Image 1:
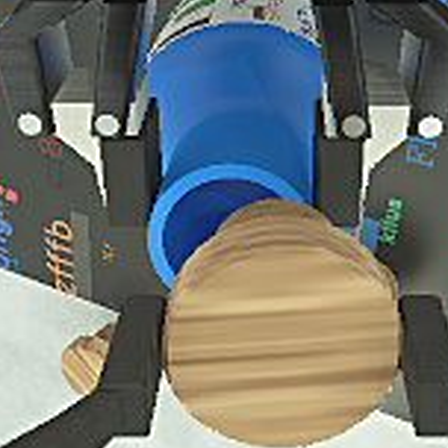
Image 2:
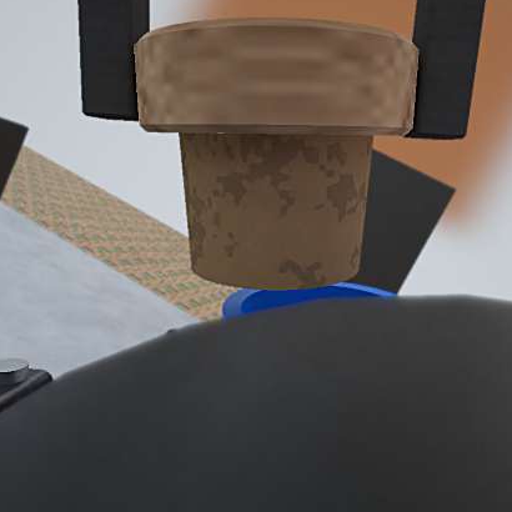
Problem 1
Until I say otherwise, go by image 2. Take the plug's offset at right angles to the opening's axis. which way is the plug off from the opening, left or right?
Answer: left

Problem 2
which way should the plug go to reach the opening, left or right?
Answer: right

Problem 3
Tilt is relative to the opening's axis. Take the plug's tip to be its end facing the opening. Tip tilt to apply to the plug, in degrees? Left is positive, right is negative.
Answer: +3°
